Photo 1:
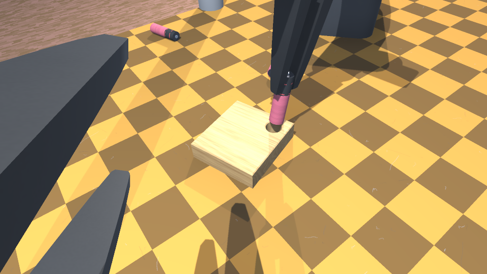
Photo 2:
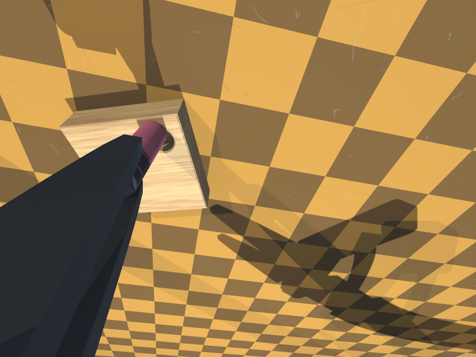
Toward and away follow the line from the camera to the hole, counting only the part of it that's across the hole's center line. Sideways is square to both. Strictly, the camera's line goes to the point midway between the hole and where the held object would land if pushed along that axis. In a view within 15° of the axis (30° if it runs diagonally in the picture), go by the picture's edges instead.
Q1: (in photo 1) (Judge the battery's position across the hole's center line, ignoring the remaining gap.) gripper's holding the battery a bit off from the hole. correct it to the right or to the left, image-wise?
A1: to the left
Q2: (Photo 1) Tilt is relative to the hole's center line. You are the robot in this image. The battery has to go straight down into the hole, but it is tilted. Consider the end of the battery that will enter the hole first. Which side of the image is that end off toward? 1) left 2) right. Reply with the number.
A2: 1
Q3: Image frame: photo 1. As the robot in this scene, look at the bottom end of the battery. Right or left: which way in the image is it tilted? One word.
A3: left
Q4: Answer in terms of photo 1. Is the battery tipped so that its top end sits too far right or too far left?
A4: right
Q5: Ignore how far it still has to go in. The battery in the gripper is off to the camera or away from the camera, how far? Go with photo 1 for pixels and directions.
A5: Away from the camera, 6 mm.
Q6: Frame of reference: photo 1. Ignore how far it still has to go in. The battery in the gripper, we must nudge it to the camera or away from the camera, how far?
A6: To the camera, 6 mm.
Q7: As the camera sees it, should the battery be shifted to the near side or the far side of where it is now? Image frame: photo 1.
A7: the near side
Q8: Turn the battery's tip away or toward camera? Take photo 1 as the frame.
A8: away
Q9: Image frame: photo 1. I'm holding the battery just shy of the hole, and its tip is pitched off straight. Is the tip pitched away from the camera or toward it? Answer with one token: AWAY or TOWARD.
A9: TOWARD
